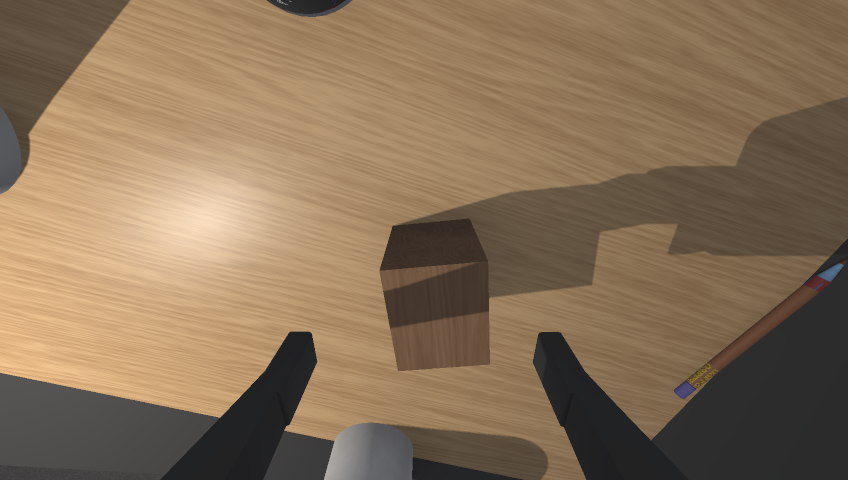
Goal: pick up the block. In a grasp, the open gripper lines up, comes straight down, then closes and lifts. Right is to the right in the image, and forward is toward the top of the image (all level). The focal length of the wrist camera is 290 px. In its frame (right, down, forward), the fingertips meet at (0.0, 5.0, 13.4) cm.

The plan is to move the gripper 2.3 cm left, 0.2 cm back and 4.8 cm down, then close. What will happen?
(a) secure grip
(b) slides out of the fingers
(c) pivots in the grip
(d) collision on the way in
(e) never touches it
d
